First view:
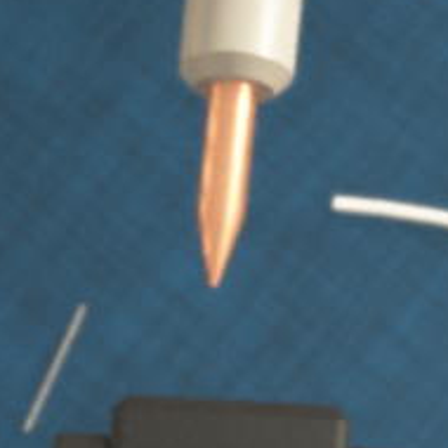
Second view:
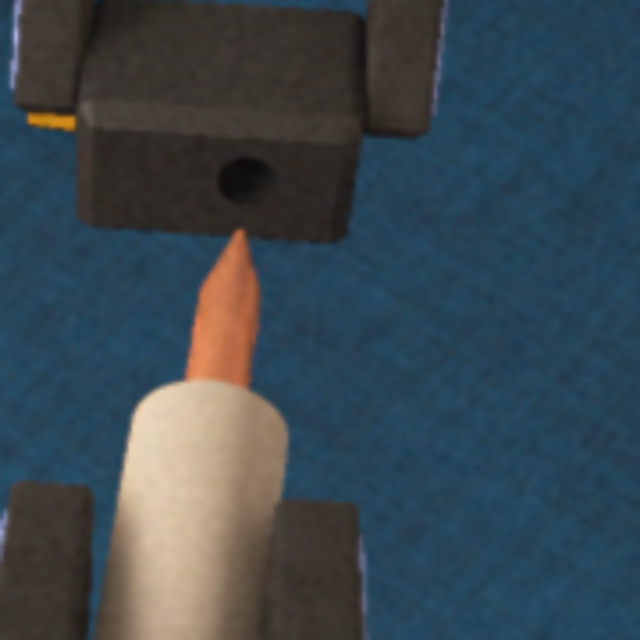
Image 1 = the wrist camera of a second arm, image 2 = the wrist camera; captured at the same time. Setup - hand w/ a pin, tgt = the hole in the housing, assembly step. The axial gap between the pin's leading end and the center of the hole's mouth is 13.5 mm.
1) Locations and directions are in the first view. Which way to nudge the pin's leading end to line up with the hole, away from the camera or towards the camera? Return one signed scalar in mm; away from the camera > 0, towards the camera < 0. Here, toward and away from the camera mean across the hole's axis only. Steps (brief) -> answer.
The first view: leading end at (212, 286), hole at (204, 404)
The second view: leading end at (240, 233), hole at (247, 181)
Let g be the gap along the axis, d the offset away from the first view's camera, and s the offset to the right in the first view
s ≈ 0.2 mm
In the first view it looks 14.1 mm out along the axis: 0.99 g - 0.11 d = 14.1
In the second view it looks 4.8 mm out along the axis: 0.66 g + 0.75 d + 0.01 s = 4.8
Solving: g = 13.6 mm, d = -5.6 mm
So: 5.6
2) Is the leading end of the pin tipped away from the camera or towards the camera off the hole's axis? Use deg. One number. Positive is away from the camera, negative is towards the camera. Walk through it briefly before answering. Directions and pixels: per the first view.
Leading end at (212, 286)
30 mm back along its center line: (239, 36)
If it were straight, that would be at (228, 35)
The difference has a component of 0.3 px towards the camera
At about 3.47 px/mm, that's 0.3 / 3.47 = 0.1 mm
Its rear end leans asin(0.1 / 30) = 0° that way
So: 0
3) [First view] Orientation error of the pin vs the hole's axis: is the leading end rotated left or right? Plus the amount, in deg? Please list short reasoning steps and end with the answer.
Leading end at (212, 286)
30 mm back along its center line: (239, 36)
If it were straight, that would be at (228, 35)
The difference has a component of 11.5 px right
At about 8.35 px/mm, that's 11.5 / 8.35 = 1.4 mm
Its rear end leans asin(1.4 / 30) = 3° that way, so its leading end points left
So: left, 3 degrees
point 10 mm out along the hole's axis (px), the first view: (208, 324)
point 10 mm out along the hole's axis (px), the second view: (241, 250)
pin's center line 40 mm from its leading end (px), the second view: (189, 564)
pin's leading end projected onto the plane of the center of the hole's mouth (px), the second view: (248, 138)
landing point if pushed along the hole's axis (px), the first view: (205, 398)
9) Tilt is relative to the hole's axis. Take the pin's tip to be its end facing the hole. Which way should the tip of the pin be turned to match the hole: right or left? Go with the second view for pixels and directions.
Left
